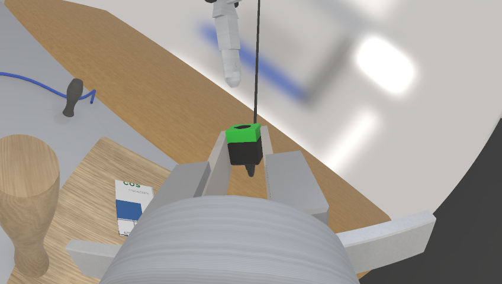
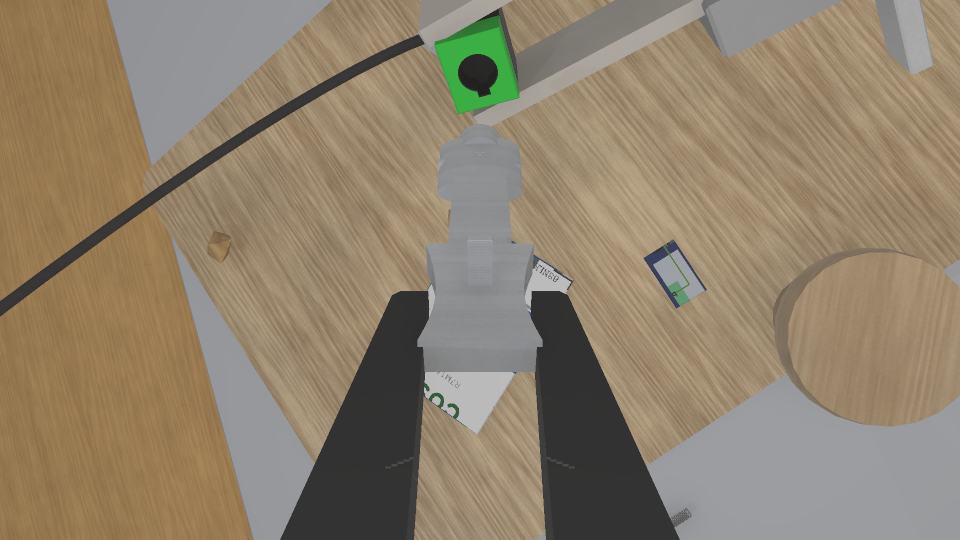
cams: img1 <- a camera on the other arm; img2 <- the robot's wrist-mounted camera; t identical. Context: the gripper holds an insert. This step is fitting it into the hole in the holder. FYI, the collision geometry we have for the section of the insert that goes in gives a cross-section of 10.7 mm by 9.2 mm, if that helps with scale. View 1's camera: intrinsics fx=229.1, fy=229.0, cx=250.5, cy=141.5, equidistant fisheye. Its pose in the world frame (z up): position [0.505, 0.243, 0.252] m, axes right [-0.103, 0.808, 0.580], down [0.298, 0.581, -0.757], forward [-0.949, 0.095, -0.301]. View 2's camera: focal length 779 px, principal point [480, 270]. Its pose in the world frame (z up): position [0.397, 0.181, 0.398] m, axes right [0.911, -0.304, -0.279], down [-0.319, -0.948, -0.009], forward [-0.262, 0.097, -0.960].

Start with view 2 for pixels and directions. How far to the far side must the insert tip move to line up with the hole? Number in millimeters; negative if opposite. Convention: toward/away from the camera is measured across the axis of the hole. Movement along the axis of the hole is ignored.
-2.2

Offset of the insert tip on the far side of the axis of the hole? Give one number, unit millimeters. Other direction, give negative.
2.2

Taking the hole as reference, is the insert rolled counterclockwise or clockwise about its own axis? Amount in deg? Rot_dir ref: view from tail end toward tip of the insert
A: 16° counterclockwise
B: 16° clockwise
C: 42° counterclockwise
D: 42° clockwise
B
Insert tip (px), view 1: [234, 87]
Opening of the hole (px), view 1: [243, 126]
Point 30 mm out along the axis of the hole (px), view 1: [237, 80]
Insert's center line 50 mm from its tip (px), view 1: [225, 11]
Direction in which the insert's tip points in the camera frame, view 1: [0.12, 0.95, 0.29]
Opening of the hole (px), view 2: [477, 73]
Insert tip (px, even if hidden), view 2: [480, 133]
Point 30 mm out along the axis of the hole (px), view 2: [477, 132]
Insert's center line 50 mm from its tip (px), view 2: [480, 274]
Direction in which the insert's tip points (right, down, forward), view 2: [0.00, -0.63, 0.77]
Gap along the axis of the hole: 26.1 mm
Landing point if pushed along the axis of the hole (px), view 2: [480, 81]
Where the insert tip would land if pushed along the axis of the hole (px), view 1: [240, 127]

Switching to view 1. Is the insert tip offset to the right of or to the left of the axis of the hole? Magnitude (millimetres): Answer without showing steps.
Left, 2.1 mm

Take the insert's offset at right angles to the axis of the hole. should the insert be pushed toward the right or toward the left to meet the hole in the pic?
toward the right
